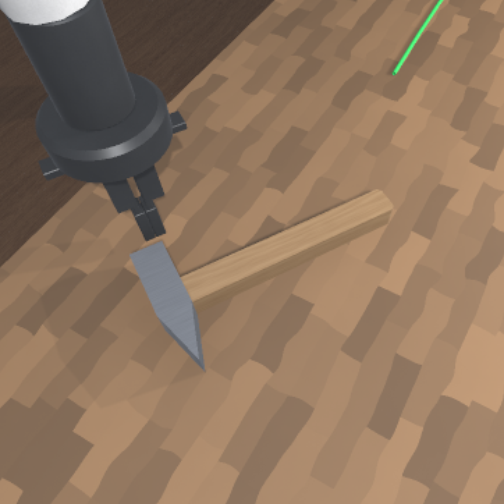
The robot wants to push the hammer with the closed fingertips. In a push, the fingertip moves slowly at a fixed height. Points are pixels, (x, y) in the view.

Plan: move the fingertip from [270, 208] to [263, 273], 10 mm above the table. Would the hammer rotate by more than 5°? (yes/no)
yes
